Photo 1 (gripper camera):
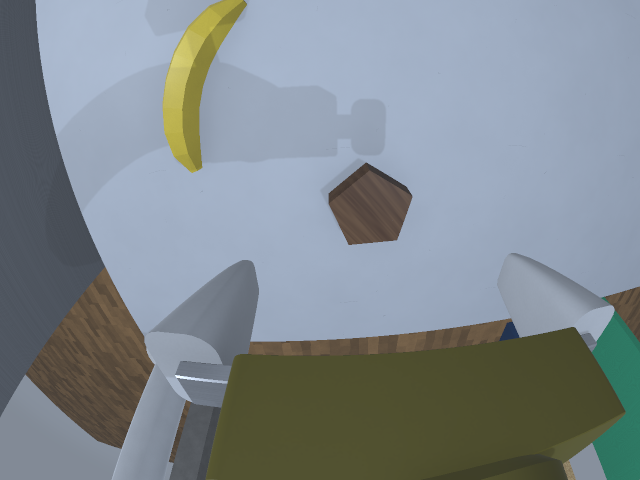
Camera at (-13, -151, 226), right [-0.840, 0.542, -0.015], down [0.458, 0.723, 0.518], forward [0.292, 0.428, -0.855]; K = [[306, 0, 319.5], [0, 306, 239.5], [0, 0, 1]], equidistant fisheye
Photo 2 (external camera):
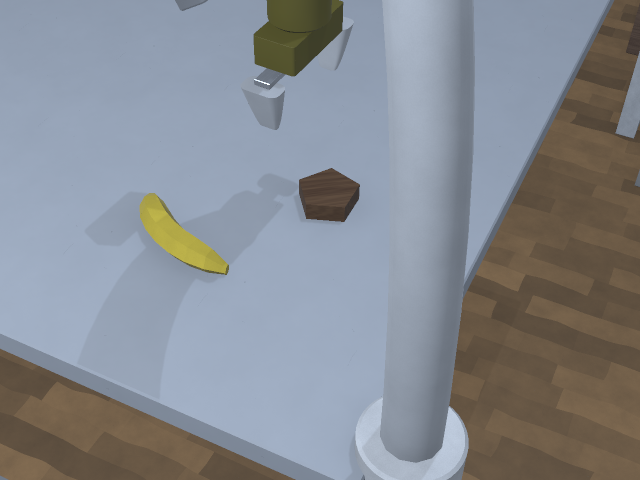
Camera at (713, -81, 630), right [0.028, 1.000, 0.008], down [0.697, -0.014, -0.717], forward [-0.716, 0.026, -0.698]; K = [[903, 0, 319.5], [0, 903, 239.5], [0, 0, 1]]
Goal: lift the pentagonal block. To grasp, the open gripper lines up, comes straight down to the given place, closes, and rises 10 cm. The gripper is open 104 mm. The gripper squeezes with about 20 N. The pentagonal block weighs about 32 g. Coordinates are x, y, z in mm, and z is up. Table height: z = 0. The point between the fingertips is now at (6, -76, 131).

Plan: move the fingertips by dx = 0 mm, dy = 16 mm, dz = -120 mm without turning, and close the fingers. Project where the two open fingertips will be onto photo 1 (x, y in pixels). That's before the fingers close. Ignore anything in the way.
(300, 192) and (434, 191)

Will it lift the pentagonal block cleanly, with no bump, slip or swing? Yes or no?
Yes

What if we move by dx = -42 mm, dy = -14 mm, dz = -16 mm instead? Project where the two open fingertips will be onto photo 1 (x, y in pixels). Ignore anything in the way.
(327, 179) and (551, 186)

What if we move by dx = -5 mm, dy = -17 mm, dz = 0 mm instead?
(238, 240) and (503, 235)

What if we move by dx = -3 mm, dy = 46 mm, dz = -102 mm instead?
(325, 231) and (457, 229)

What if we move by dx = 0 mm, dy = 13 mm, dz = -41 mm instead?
(286, 245) and (473, 241)
